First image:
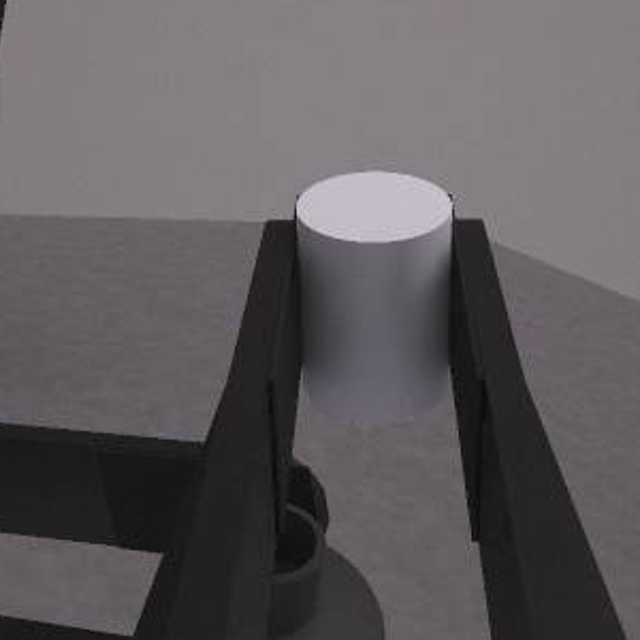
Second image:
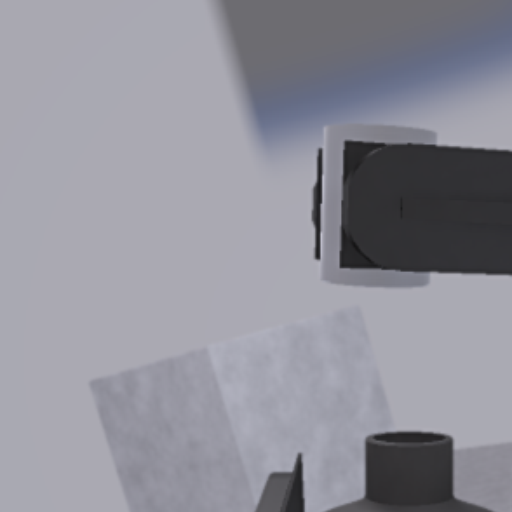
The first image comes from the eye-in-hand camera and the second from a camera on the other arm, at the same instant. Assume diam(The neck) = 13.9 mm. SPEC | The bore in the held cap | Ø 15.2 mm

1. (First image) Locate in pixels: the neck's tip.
(273, 539)

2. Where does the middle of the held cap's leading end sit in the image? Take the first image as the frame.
(375, 379)

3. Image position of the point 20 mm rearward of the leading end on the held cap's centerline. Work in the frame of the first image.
(374, 236)

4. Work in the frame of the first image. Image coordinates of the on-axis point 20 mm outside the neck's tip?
(288, 412)

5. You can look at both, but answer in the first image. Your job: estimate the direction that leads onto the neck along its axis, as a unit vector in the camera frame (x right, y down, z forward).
[-0.12, 0.94, 0.33]

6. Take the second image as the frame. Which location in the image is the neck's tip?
(409, 437)

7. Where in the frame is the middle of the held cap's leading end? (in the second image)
(374, 282)

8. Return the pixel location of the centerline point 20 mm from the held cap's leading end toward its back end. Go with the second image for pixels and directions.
(379, 157)

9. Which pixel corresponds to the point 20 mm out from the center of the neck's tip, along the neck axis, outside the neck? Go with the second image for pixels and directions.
(409, 308)

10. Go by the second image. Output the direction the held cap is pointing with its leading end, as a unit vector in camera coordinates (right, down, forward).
[-0.05, 0.98, 0.18]

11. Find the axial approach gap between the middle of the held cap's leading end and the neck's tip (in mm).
24 mm

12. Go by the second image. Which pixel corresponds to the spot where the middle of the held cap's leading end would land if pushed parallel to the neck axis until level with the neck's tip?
(375, 429)

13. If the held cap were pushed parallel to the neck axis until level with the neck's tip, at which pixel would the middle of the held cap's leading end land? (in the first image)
(352, 532)

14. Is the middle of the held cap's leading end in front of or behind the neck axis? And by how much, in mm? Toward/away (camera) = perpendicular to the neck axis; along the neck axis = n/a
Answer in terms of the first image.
Behind, 3 mm

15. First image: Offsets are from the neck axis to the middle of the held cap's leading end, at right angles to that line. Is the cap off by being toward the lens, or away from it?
Away from the lens, 3 mm.

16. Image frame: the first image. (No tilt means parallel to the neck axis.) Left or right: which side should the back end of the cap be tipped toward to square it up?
Right

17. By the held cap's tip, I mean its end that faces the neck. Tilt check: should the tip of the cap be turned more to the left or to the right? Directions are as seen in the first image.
left

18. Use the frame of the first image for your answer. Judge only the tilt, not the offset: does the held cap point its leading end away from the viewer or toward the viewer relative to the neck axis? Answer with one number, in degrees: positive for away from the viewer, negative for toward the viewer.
1

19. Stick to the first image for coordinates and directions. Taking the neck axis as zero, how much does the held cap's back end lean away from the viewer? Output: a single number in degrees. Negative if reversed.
-1

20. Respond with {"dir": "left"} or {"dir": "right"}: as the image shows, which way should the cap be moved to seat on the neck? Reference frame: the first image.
{"dir": "left"}

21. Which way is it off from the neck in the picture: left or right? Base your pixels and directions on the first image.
Right
